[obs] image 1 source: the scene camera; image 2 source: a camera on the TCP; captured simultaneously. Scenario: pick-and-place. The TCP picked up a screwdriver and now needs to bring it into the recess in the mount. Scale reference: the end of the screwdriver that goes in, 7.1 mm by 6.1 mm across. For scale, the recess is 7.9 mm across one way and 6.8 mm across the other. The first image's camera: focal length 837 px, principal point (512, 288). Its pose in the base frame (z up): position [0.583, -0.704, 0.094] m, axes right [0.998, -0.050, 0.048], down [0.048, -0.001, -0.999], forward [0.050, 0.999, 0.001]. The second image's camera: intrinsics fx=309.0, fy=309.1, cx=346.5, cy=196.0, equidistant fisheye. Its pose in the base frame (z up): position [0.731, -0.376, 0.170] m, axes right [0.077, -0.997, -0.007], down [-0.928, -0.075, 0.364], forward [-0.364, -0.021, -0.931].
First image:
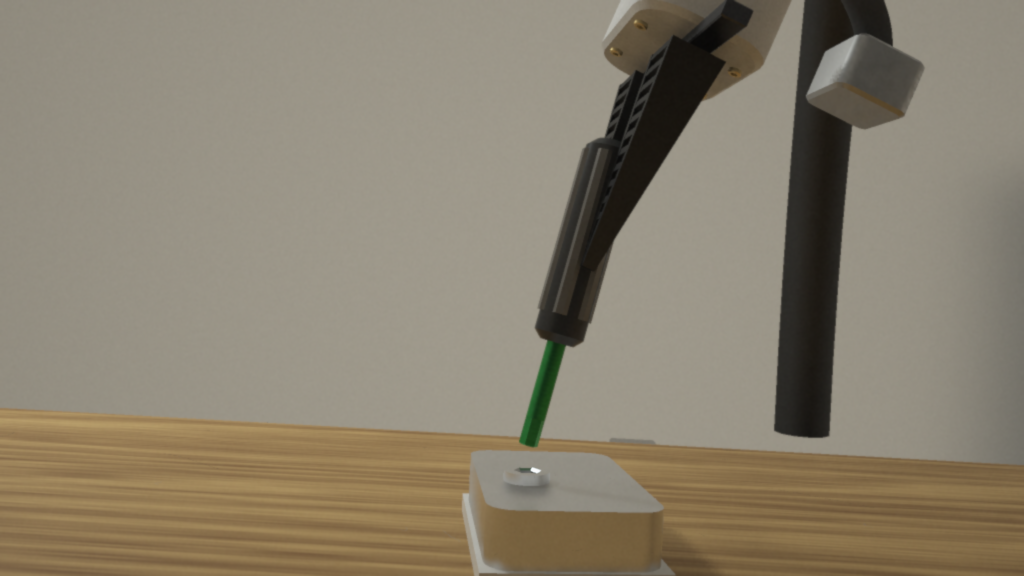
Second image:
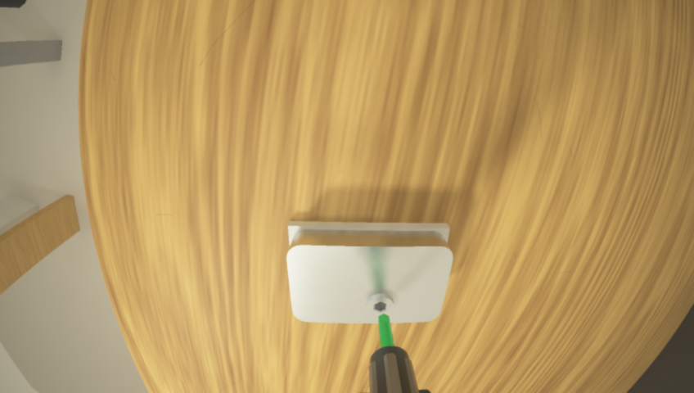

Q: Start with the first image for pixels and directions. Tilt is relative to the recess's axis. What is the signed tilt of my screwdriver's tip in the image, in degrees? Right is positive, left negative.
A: -13°
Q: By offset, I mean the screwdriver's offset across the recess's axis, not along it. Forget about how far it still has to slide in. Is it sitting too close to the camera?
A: Yes
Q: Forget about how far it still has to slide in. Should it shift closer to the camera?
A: No
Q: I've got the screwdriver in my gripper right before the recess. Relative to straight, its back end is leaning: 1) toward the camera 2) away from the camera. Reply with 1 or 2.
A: 2
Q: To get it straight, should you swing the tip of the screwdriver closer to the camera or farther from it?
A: farther
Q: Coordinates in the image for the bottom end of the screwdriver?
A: (527, 445)
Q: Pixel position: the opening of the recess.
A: (527, 470)
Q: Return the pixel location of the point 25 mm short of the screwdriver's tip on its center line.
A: (546, 377)
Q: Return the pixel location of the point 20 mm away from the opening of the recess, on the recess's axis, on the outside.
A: (529, 414)
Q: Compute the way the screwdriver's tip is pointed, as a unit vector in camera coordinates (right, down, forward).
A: [-0.27, 0.96, -0.06]
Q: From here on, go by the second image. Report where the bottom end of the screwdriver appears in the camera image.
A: (383, 318)
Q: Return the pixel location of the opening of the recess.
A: (380, 307)
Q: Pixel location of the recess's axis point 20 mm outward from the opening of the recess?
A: (383, 331)
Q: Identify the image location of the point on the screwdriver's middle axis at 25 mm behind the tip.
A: (386, 342)
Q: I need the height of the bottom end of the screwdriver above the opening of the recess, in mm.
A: 9.2
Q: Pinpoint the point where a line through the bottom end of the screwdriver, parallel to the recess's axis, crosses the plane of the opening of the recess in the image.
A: (382, 307)
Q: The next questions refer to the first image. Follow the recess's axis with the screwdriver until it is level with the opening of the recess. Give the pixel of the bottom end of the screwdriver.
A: (526, 471)
